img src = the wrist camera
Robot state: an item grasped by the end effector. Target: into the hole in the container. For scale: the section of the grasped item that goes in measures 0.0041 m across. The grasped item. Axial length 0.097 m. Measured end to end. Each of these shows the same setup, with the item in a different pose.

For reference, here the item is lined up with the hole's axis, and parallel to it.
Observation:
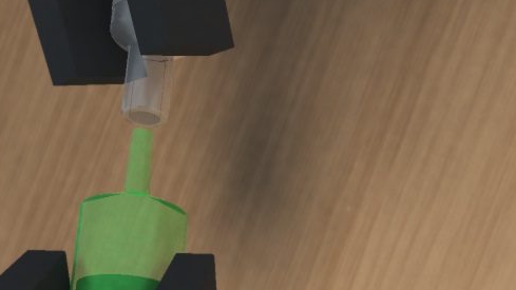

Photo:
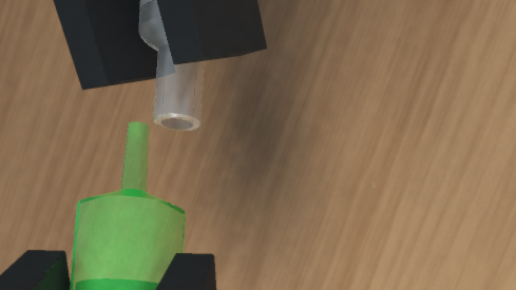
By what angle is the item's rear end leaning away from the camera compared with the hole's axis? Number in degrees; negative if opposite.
0
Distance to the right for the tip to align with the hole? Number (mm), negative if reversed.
+6.1
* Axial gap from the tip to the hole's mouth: 0.5 mm

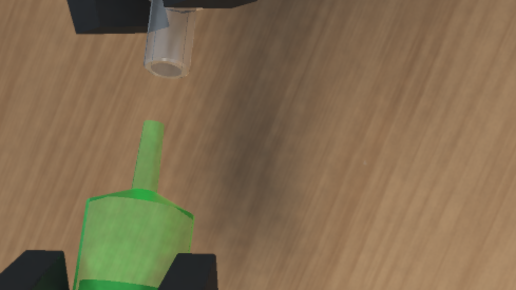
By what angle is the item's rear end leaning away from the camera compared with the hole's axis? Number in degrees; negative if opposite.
+6
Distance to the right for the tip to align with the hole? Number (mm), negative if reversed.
+0.9
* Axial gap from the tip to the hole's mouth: 11.2 mm

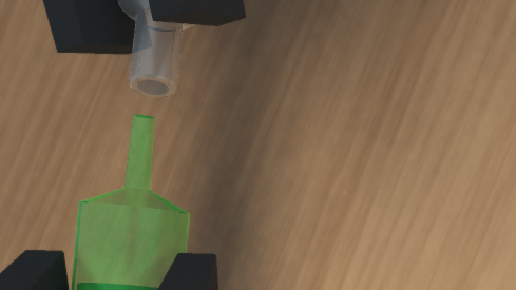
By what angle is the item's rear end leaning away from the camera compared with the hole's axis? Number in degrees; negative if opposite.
+18
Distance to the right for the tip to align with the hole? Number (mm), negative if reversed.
+0.9
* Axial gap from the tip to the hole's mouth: 7.1 mm

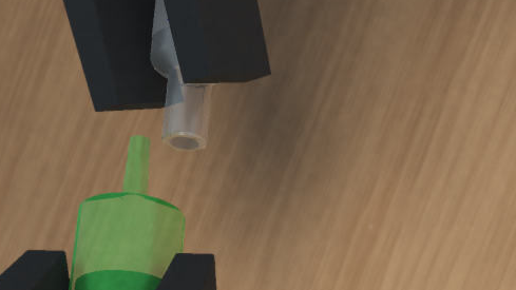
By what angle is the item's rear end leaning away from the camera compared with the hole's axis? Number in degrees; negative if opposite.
-5
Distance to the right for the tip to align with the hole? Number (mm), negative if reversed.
+7.4
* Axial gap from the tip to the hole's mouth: 0.6 mm
